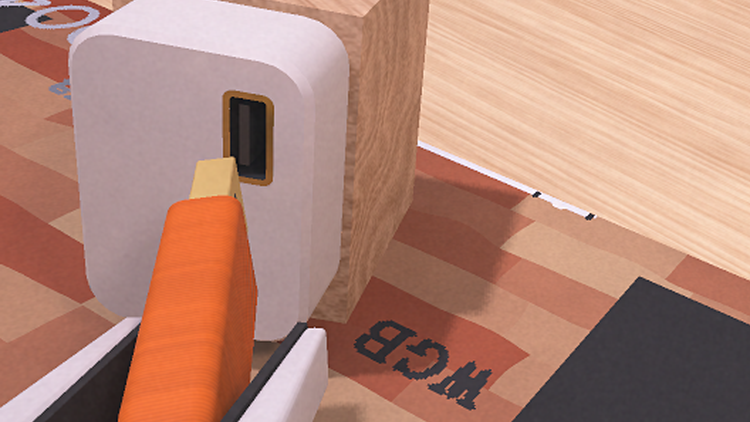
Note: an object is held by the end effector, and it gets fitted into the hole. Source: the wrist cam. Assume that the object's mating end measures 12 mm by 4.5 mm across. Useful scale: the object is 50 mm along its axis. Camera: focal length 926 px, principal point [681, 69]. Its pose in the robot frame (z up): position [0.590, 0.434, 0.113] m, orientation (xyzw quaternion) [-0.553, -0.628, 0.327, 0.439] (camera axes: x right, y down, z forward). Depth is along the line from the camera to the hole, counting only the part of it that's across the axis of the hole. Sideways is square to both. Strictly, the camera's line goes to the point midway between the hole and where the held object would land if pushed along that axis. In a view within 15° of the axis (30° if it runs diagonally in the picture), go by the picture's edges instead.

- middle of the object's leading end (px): [223, 196]
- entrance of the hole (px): [248, 139]
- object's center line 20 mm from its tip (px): [208, 295]
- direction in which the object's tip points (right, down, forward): [-0.33, -0.45, 0.83]
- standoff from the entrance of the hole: 0.009 m
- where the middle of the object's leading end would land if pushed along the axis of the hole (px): [252, 164]
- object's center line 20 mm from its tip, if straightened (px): [138, 291]
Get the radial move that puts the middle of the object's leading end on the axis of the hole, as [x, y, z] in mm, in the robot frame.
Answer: [0.0, -0.6, 3.9]
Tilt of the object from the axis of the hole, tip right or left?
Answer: left
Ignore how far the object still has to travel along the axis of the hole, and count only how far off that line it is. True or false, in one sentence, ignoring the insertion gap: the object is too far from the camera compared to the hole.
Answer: True, it is too far from the camera.
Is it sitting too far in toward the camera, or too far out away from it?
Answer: Too far out away from it
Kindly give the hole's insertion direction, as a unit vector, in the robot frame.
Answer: [-1.00, 0.02, 0.00]
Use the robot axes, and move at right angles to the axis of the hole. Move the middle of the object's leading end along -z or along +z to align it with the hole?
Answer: +z
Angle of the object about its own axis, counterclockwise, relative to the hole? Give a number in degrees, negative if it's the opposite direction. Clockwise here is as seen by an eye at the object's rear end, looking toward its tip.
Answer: 8
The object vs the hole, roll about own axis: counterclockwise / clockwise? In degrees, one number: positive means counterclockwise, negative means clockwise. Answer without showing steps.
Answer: 8
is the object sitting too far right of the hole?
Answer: yes
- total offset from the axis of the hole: 0.004 m
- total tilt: 21 degrees
